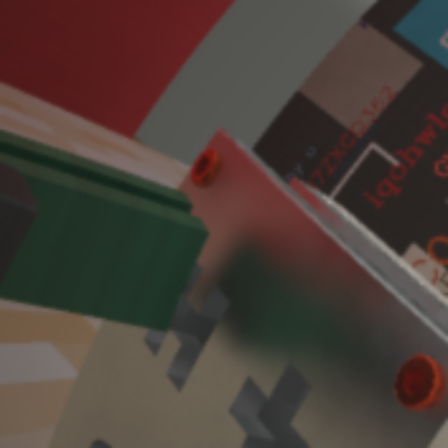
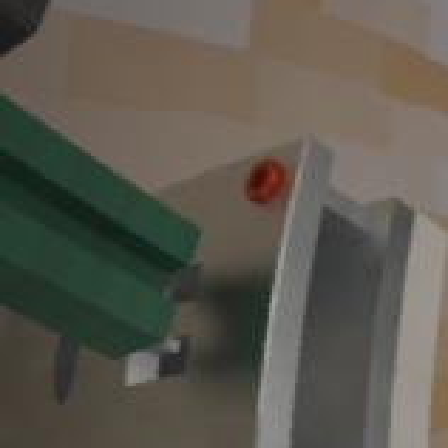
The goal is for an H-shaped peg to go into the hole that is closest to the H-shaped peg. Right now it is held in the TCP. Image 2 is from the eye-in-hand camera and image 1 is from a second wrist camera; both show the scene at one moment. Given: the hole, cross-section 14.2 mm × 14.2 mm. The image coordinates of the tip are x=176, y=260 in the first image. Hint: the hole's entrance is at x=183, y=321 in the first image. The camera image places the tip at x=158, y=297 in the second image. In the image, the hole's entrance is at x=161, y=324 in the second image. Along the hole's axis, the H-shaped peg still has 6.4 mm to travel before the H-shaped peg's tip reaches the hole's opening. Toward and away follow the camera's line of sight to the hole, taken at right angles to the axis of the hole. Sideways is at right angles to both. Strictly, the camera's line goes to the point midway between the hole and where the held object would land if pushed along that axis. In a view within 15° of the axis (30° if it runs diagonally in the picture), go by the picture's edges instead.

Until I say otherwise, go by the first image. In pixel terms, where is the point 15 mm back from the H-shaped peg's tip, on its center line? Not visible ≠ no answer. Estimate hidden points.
x=81, y=233

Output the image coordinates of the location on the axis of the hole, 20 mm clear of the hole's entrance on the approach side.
x=74, y=285

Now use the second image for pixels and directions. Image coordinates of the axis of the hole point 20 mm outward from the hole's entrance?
x=43, y=283

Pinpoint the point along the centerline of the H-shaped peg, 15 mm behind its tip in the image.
x=63, y=243

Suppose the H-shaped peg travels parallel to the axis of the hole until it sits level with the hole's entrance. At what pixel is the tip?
x=194, y=311

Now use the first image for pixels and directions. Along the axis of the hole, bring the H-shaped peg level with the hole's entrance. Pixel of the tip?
x=208, y=273

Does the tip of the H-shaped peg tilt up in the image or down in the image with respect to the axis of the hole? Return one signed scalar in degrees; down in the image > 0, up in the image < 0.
-5

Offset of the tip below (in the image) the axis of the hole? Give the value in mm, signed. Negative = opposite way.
-7.1

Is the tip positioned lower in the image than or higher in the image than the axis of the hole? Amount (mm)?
7.1 mm higher

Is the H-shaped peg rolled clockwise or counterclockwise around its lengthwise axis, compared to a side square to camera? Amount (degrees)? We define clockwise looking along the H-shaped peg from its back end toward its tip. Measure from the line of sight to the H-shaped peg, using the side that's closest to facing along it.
19° clockwise

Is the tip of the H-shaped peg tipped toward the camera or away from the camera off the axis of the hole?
Toward

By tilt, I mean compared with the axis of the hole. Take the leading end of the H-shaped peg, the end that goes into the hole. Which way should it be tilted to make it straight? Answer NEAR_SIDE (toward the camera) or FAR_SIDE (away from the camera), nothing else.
FAR_SIDE

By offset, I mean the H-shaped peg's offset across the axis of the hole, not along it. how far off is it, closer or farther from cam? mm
closer, 1.7 mm
